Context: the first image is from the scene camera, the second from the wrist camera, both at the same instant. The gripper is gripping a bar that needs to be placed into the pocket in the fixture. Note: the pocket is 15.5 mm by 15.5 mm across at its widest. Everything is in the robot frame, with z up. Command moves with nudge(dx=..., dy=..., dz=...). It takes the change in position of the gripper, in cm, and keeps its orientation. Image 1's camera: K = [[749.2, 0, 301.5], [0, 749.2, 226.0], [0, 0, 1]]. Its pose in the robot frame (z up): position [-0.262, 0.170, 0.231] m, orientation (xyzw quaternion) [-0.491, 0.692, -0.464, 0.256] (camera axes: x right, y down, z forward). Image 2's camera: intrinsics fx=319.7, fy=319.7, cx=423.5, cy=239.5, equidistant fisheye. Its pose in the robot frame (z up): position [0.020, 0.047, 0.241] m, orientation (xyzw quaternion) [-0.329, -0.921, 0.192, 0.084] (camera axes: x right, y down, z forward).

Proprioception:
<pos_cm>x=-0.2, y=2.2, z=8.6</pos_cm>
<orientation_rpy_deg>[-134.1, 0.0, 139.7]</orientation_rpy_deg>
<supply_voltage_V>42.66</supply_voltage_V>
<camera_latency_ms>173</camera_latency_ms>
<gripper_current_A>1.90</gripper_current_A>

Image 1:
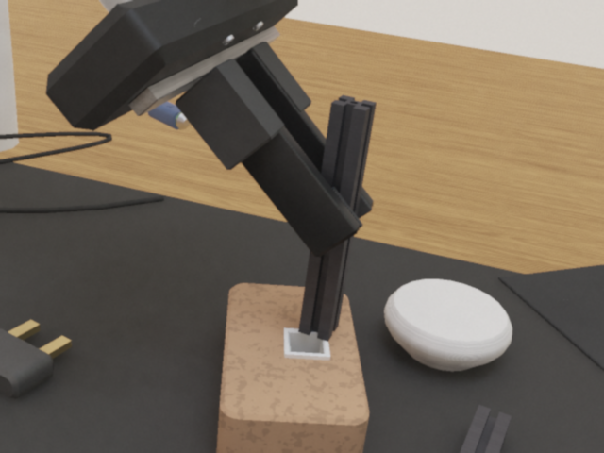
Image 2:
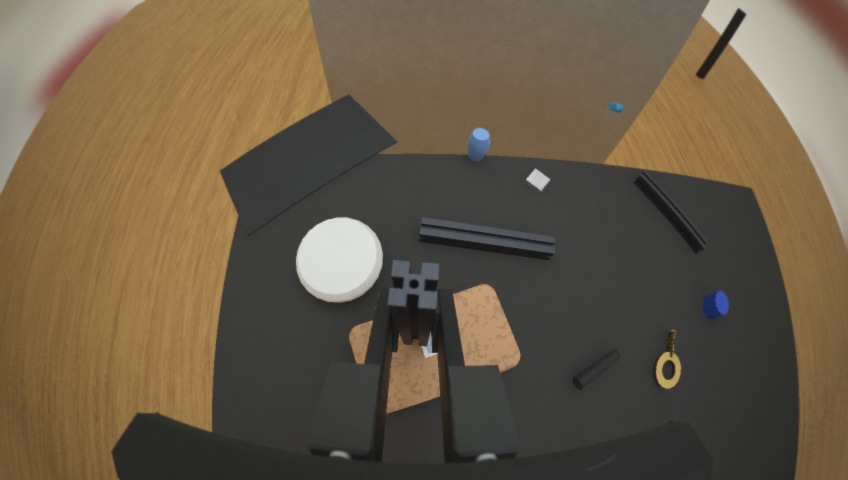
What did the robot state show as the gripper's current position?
x=-0.2, y=2.2, z=8.6
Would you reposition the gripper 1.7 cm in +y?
nudge(dx=0.0, dy=1.7, dz=0.0)
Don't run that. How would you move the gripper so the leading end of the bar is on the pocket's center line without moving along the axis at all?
nudge(dx=-0.8, dy=1.0, dz=0.0)
